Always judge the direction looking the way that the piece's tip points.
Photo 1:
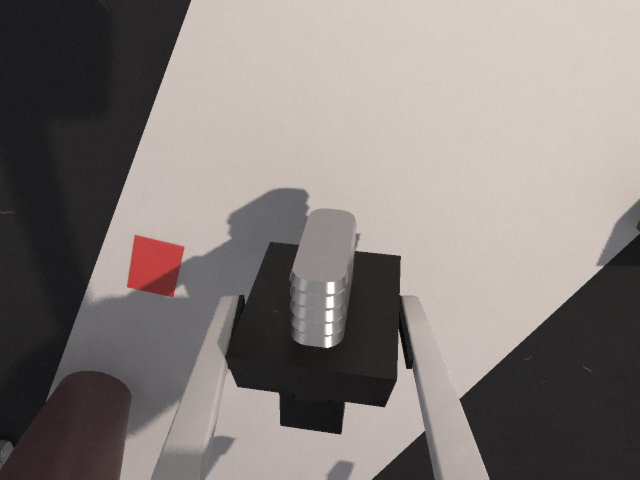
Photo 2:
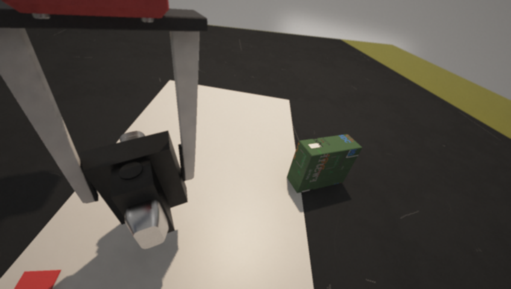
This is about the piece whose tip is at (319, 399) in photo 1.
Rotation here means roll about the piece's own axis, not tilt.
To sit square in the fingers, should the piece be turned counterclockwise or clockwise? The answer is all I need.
counterclockwise

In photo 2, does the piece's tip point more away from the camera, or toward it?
toward

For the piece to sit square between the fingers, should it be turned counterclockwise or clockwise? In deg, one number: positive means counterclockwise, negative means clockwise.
8.4
